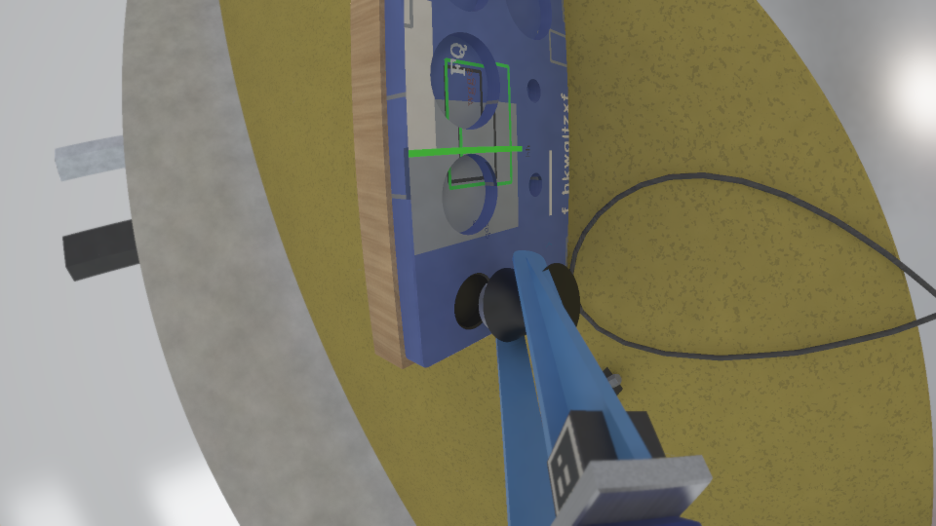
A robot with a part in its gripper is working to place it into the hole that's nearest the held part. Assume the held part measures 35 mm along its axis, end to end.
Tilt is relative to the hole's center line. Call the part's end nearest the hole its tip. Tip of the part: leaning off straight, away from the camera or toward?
Away
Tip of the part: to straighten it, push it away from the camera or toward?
Toward
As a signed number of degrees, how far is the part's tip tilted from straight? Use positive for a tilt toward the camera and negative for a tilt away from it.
-8.5°
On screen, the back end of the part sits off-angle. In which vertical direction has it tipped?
Up
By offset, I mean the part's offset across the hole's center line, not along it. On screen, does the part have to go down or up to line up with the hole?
Down
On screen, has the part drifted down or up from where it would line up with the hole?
Up
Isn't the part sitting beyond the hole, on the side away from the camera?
Yes
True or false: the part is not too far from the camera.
False
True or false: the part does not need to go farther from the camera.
True
